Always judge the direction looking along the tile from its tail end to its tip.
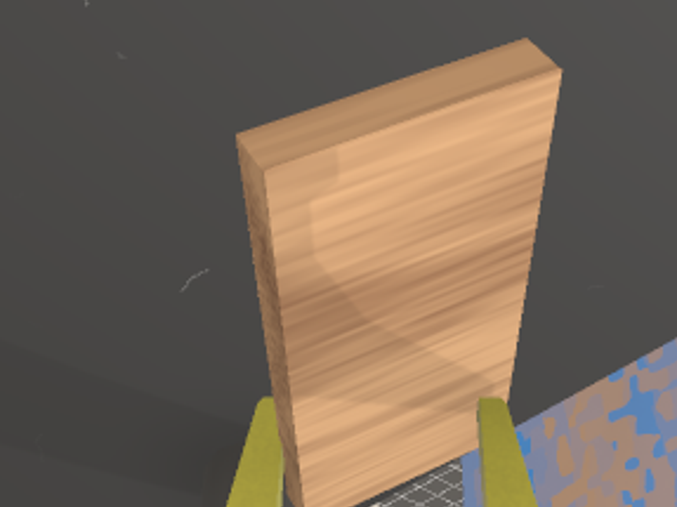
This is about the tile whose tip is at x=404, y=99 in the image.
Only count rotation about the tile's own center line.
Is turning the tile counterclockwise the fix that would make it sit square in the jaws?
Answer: yes
